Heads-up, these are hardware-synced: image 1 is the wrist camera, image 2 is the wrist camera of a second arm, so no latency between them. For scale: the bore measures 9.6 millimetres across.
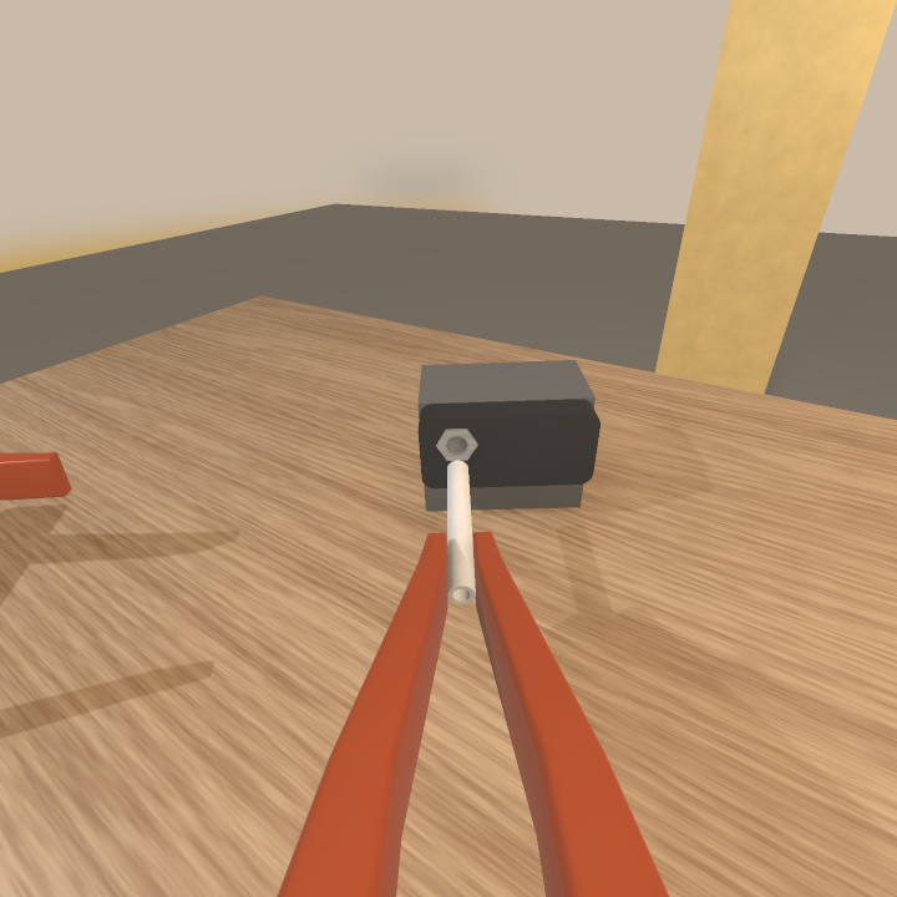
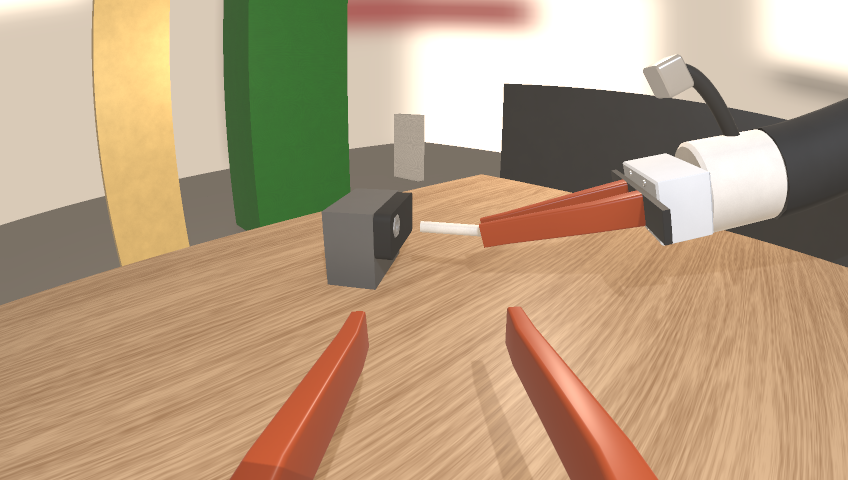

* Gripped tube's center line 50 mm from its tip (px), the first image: (460, 559)
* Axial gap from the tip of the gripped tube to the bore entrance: 19 mm
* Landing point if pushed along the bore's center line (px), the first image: (457, 443)
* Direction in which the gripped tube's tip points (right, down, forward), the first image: [0.00, -0.54, 0.84]
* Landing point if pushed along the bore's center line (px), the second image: (397, 224)
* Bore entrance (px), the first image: (456, 445)
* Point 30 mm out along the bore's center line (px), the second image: (434, 228)
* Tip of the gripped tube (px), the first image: (457, 469)
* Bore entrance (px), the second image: (397, 226)
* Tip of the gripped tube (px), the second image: (420, 226)
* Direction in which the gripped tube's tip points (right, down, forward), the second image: [-0.98, -0.07, 0.17]
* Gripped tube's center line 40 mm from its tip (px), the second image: (472, 230)
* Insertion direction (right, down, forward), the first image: [0.00, -0.54, 0.84]
